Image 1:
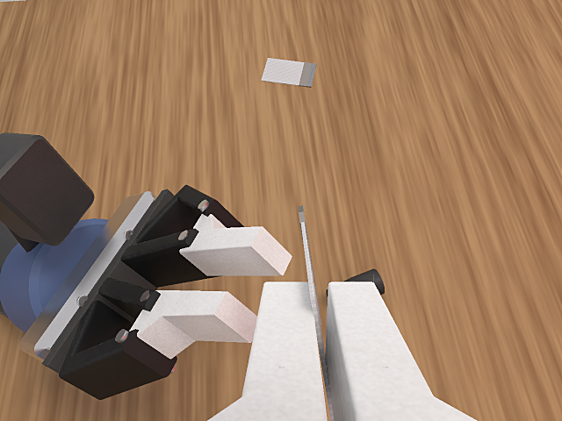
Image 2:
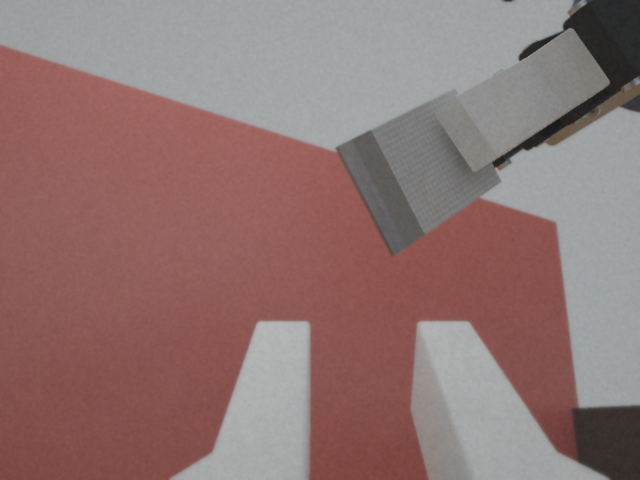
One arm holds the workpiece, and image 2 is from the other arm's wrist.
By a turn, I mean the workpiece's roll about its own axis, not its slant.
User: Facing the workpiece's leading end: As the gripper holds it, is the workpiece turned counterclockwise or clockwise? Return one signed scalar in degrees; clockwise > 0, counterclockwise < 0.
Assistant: 10

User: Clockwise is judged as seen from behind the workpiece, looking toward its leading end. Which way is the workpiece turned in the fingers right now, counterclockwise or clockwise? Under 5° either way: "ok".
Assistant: counterclockwise
